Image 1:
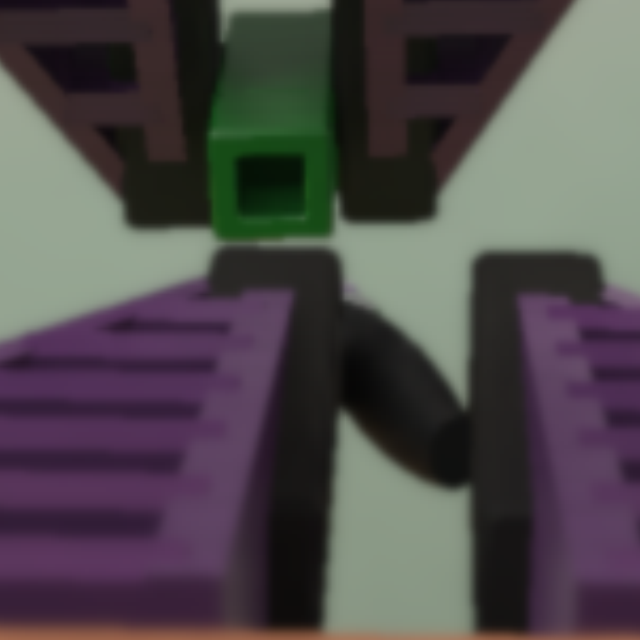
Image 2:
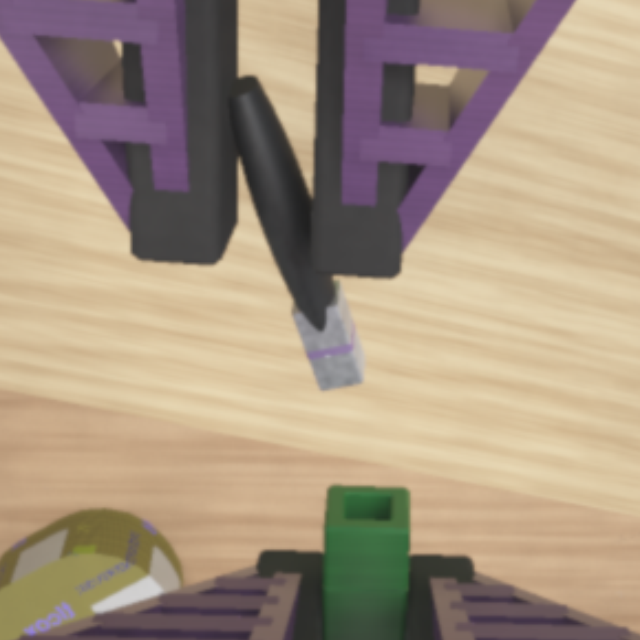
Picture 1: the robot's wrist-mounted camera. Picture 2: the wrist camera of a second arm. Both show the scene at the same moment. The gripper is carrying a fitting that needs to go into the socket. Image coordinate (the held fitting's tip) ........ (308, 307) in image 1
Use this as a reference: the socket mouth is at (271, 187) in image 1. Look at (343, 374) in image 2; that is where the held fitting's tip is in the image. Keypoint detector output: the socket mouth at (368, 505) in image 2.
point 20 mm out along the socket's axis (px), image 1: (257, 325)
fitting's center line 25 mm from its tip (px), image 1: (431, 432)
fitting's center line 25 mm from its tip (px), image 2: (257, 129)
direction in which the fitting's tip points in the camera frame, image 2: [0.23, 0.75, 0.62]
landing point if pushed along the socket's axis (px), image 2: (340, 490)
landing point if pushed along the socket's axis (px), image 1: (313, 222)

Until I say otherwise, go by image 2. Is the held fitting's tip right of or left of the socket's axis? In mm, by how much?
left, 3 mm

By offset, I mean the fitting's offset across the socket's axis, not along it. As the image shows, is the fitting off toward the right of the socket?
No

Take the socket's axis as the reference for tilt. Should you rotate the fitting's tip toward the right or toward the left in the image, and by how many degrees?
Toward the left, 17°

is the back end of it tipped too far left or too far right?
left

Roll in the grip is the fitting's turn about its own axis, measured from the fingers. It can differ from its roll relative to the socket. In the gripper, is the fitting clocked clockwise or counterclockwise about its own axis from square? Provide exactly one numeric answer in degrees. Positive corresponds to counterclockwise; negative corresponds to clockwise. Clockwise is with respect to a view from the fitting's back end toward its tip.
2

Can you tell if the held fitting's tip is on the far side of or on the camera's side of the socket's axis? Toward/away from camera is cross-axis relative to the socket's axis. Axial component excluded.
far side

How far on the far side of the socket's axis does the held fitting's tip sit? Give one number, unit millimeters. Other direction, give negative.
3

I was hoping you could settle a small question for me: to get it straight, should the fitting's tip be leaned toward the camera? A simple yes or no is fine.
Yes

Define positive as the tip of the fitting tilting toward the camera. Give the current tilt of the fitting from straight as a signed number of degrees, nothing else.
-10

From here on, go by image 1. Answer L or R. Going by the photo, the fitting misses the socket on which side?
R

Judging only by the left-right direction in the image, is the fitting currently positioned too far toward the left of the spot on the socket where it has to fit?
No
